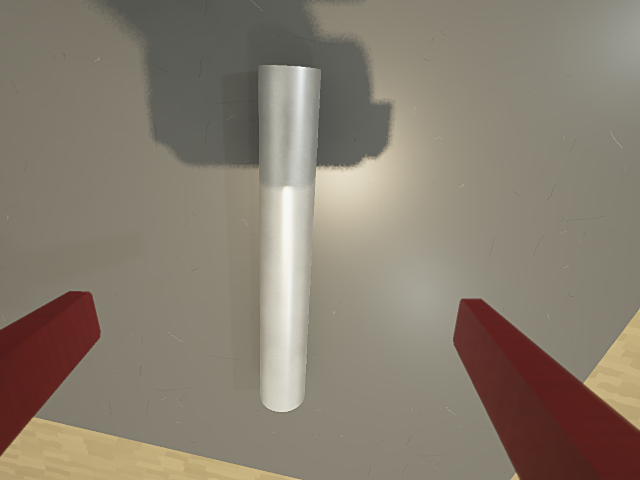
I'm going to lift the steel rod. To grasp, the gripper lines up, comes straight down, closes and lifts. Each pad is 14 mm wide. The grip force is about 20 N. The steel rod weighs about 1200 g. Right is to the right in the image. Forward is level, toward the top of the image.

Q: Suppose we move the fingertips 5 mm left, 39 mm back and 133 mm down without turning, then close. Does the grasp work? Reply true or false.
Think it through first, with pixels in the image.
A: Open fingertips: [223, 251] and [368, 253]
Their height above the table: 6 mm
Way in: clear.
The fingers overlap it by 25 mm from their tips.
Width at the pads: 31 mm
Once gripped, the pads press on it head-on.
Weight: about 1200 g
Center of mass: [285, 259], 1 mm horizontally from the middle of where it's gripped
The pads can hold that.
Answer: true
